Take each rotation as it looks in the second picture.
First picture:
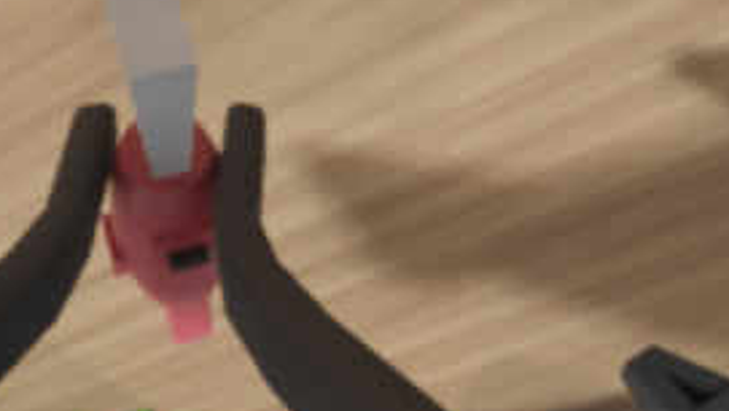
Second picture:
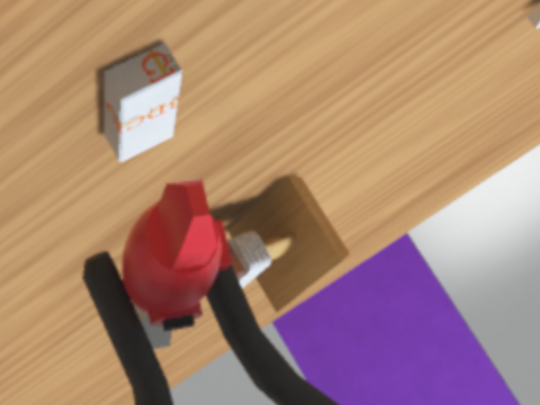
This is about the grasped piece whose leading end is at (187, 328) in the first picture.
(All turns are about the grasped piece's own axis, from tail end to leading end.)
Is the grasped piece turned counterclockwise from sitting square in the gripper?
No
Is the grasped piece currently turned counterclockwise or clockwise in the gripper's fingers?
Clockwise
